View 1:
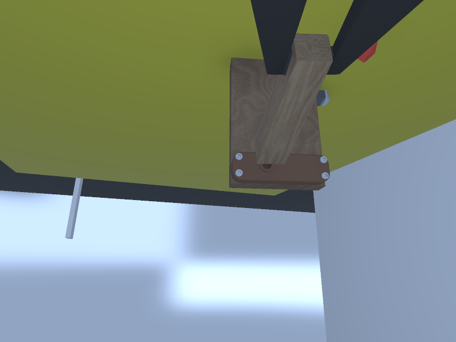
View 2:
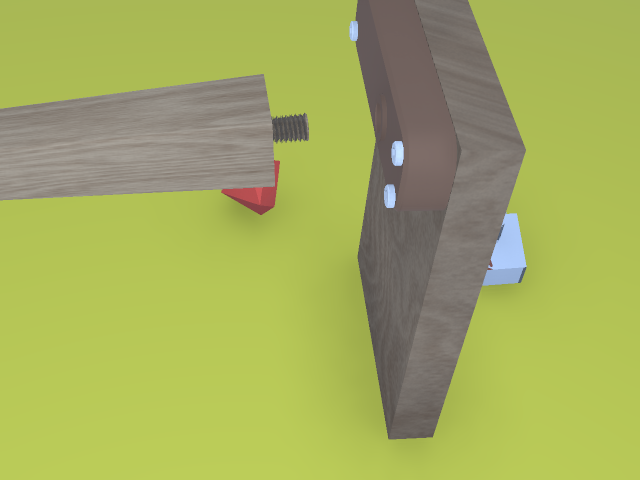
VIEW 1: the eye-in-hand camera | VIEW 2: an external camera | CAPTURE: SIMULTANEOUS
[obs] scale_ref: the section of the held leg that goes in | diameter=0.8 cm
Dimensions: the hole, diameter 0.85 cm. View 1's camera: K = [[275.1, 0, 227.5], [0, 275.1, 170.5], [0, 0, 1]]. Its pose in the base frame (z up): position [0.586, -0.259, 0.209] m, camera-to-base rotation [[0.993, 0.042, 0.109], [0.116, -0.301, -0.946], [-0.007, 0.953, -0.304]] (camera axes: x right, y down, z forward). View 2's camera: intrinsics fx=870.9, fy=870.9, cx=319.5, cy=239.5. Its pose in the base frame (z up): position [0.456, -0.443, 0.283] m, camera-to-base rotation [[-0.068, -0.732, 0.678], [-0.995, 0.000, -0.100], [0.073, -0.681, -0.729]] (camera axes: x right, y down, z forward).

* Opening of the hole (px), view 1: [266, 164]
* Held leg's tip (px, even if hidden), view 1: [267, 156]
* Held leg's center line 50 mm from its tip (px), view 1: [281, 123]
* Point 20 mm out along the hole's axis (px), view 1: [272, 156]
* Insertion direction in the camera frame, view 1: [-0.09, 0.30, 0.95]
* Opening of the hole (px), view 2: [377, 118]
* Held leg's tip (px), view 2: [307, 127]
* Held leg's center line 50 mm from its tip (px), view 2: [124, 143]
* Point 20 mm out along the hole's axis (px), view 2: [307, 118]
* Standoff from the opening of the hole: 20 mm
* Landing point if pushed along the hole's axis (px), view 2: [379, 126]
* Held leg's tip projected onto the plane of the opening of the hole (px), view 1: [262, 164]

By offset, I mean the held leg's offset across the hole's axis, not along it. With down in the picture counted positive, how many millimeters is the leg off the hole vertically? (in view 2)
2 mm

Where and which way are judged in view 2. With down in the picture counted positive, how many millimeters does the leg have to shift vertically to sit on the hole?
-2 mm

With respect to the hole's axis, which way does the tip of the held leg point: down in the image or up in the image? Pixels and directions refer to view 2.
Up

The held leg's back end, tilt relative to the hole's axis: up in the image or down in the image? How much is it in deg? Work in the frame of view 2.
Down, 5°

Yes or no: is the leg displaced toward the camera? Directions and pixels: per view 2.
Yes

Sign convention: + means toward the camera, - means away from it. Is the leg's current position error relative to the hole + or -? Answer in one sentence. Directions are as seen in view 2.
The error is +.

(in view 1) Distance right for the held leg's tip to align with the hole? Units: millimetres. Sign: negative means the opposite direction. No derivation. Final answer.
4

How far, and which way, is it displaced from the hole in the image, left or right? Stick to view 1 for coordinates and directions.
4 mm left
